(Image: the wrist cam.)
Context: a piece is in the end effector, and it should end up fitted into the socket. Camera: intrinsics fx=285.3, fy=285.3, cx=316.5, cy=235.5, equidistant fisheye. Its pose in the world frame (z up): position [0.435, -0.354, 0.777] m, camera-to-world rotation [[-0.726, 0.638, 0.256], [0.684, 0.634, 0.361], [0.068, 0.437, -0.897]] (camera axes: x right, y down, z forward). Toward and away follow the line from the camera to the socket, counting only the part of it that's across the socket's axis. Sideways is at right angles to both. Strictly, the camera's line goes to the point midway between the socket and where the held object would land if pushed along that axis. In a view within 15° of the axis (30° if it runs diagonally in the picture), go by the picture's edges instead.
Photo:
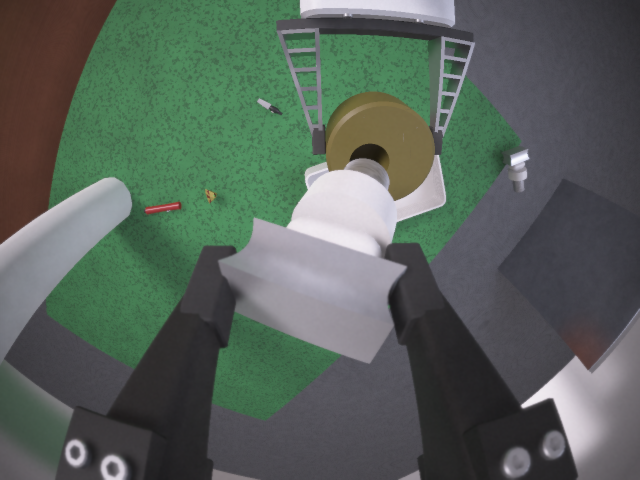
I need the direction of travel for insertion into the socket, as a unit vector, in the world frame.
[-0.20, -0.10, -0.97]

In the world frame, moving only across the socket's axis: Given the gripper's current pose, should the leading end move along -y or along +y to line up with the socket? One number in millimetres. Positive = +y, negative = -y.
+6.1

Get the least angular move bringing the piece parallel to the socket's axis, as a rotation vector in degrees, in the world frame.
[-10, -18, 4]

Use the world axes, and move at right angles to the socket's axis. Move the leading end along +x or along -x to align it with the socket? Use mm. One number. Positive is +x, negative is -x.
-2.0

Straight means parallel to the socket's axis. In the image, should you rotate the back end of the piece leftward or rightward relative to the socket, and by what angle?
Rightward, 20.6°

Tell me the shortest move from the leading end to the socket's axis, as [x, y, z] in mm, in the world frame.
[-2.0, 6.1, -0.2]

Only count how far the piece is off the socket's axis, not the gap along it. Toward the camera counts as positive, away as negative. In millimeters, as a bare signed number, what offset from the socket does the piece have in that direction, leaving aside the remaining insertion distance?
5.0

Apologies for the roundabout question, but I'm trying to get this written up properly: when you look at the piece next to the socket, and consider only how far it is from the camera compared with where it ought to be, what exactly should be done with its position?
Move it farther from the camera
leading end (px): (366, 179)
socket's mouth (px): (369, 162)
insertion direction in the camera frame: [0.01, -0.62, 0.79]
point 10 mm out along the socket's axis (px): (372, 171)
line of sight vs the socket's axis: 25.1°
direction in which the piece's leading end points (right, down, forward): [0.36, -0.63, 0.69]
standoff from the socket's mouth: 25.3 mm
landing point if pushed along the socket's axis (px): (358, 156)
